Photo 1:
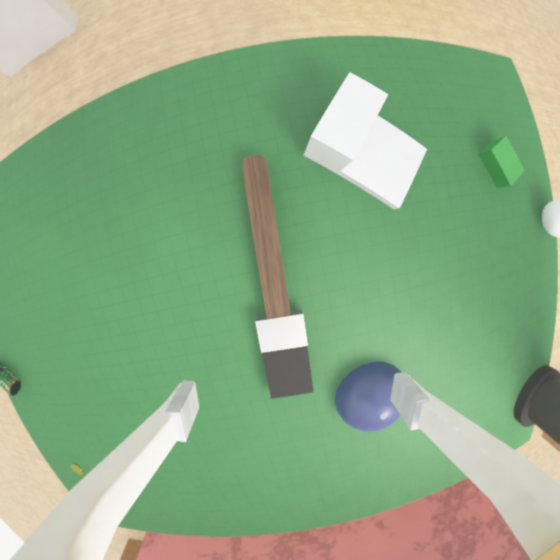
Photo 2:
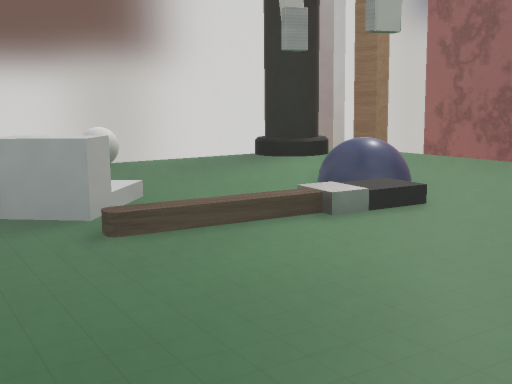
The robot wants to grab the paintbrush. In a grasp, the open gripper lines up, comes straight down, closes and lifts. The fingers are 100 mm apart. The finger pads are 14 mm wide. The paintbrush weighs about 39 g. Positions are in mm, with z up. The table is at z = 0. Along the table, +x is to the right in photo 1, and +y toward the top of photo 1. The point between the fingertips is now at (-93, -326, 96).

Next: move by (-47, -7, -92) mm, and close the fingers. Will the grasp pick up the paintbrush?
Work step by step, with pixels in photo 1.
Open fingertips: (171, 339) and (291, 339)
Their height above the table: 4 mm
Way in: a finger hits the paintbrush at (300, 334).
Answer: No.

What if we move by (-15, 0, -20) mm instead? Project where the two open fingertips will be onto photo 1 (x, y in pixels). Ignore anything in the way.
(181, 375) and (355, 372)

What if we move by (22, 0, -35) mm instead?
(247, 365) and (402, 356)

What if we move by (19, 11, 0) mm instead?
(232, 377) and (426, 364)

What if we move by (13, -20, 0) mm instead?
(225, 427) and (406, 414)
